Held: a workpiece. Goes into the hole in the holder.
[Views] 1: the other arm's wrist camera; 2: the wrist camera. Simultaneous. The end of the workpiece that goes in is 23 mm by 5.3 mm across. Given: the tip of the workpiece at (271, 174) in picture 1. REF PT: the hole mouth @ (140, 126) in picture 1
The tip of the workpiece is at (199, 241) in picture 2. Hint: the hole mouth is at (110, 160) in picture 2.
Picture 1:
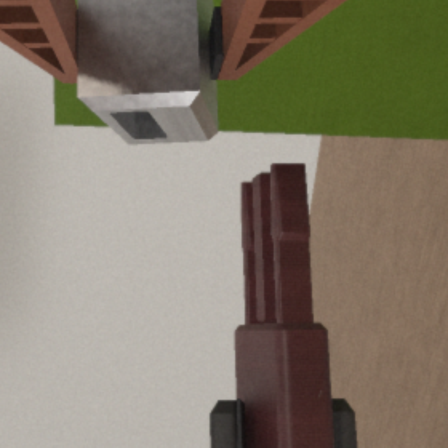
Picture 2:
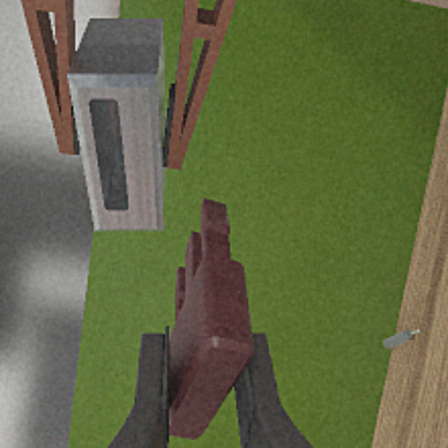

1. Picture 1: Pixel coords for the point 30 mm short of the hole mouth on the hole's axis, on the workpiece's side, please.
(144, 329)

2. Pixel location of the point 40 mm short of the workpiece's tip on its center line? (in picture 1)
(281, 432)

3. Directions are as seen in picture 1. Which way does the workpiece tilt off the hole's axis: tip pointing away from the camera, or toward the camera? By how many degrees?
Away, 2 degrees

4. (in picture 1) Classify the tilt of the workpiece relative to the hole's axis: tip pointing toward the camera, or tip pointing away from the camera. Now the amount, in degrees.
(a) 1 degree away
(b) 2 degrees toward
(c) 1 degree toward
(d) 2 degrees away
d

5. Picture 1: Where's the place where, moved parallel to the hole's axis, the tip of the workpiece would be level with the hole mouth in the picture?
(269, 137)

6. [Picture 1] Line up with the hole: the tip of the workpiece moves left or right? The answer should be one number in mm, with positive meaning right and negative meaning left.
-20.4

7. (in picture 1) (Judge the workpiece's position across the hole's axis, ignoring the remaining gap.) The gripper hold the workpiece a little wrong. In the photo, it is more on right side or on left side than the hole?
Right side

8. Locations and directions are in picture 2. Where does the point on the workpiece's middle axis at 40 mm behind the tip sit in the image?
(202, 371)

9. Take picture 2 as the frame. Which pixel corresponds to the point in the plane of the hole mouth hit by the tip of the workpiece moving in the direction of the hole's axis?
(199, 225)

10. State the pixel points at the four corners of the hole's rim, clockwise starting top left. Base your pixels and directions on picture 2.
(87, 98), (117, 98), (129, 210), (104, 210)

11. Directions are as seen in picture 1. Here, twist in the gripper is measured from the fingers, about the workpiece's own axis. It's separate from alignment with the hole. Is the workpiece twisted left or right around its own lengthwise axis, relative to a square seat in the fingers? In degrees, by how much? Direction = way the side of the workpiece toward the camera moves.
Right, 18 degrees

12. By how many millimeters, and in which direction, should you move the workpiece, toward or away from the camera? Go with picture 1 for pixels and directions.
14.1 mm toward the camera

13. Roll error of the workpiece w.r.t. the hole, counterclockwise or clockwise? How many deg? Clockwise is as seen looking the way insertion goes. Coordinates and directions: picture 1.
Clockwise, 18 degrees

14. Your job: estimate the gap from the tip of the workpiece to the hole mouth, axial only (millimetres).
6.2 mm

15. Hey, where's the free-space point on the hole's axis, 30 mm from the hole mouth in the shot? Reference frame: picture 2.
(93, 246)

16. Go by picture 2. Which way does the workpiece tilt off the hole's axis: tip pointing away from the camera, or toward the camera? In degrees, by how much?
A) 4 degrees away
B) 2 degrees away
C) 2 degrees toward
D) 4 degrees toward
B

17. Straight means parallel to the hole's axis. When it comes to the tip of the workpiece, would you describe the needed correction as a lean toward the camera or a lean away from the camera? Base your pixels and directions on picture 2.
Toward
